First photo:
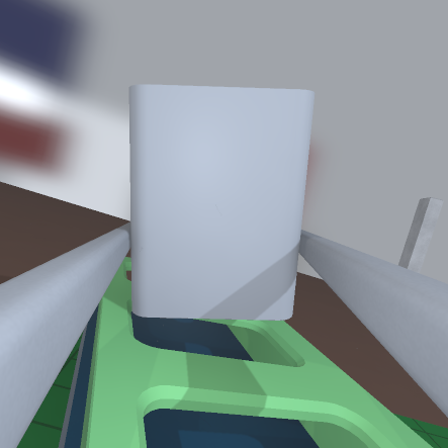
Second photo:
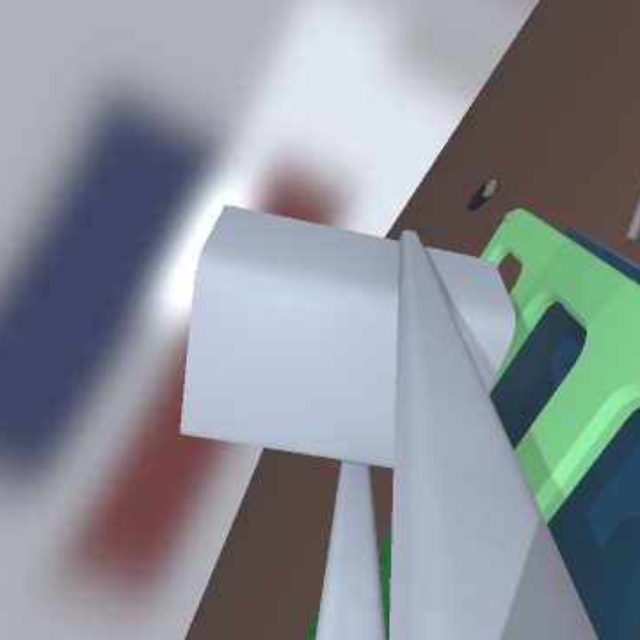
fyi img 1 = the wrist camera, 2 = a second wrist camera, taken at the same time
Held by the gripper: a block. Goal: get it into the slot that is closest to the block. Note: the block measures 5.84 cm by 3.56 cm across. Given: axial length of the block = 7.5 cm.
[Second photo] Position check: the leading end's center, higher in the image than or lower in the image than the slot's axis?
Higher

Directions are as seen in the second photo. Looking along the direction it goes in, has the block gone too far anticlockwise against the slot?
No

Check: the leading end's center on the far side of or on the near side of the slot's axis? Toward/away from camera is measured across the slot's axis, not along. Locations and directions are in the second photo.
Far side

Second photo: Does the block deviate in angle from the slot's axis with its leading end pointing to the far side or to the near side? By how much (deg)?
1° to the near side

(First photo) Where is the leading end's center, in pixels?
(210, 297)

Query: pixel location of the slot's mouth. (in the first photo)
(212, 328)

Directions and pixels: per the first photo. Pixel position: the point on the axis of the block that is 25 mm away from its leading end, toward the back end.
(213, 236)

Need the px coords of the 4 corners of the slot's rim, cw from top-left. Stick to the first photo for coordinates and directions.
(130, 297), (260, 320), (307, 365), (136, 342)

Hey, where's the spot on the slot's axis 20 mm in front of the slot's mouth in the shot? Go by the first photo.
(226, 277)

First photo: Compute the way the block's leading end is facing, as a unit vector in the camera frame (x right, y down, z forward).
[-0.03, 0.98, 0.21]

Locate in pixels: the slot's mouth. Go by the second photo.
(501, 399)

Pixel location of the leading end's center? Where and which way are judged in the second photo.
(468, 369)

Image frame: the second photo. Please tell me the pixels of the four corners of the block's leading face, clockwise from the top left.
(491, 252), (520, 323), (445, 486), (432, 400)

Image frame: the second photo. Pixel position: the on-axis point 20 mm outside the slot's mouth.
(437, 368)

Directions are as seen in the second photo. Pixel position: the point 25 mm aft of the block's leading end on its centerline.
(383, 353)

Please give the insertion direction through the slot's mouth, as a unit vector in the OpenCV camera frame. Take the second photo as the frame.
[0.88, 0.45, 0.13]

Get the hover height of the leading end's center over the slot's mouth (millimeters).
9

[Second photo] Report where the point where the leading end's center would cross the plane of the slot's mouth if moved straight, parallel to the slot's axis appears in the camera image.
(493, 382)

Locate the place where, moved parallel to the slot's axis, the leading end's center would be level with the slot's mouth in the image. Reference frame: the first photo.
(204, 317)
